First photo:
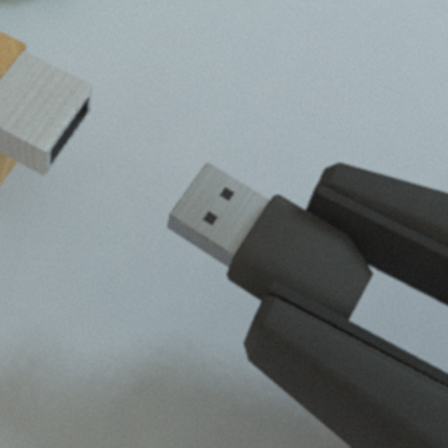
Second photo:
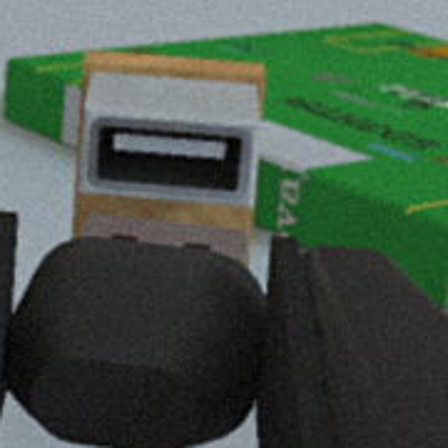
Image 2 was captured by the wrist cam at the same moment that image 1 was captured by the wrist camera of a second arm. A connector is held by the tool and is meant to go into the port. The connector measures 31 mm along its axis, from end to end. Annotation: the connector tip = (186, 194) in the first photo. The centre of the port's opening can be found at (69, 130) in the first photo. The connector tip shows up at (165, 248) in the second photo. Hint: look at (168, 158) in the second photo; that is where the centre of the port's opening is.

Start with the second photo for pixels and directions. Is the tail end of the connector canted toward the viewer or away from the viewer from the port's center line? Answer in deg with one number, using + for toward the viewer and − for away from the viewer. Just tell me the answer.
0
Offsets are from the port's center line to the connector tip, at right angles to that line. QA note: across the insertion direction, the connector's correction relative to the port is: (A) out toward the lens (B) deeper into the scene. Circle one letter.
A
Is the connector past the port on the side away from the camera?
Yes
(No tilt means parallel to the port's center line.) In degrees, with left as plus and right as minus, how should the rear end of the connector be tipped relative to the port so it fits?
-5°
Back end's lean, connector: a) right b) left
b
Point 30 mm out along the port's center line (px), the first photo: (230, 214)
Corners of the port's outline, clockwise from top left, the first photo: (88, 96), (87, 112), (50, 166), (50, 150)
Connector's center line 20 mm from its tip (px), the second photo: (135, 343)
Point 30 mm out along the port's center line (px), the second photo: (164, 270)
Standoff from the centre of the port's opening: 22 mm
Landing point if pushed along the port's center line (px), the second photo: (168, 168)
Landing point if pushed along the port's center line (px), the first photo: (69, 133)
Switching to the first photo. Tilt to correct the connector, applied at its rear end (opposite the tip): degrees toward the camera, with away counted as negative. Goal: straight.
-2°
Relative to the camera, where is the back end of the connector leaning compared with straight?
Toward the camera
